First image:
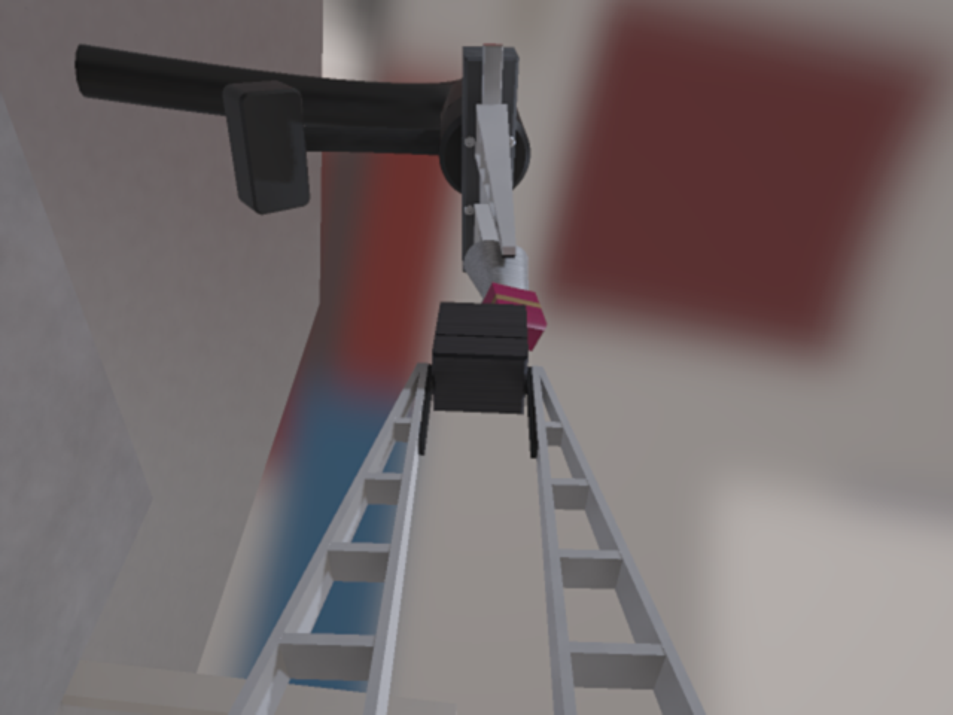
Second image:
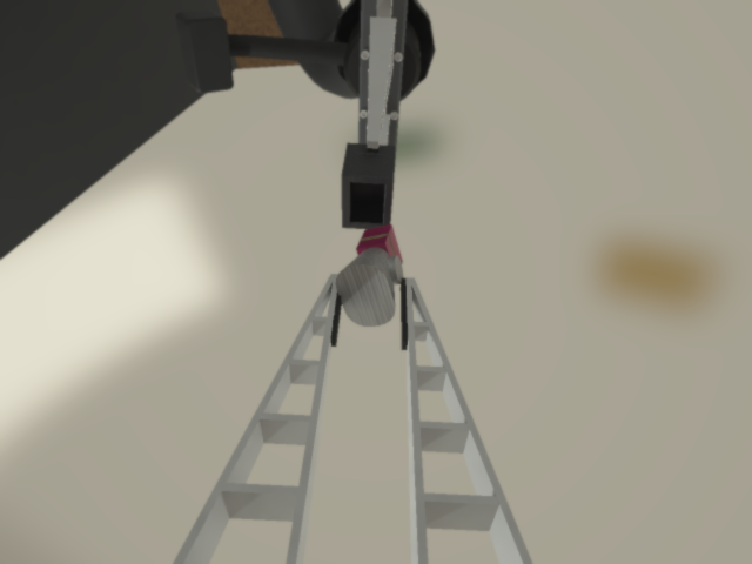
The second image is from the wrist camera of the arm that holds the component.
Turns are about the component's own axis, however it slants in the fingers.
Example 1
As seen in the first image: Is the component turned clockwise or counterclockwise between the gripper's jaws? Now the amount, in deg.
19 deg clockwise
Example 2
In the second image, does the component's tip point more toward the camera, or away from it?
away
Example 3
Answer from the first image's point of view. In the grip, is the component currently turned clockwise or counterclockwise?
clockwise
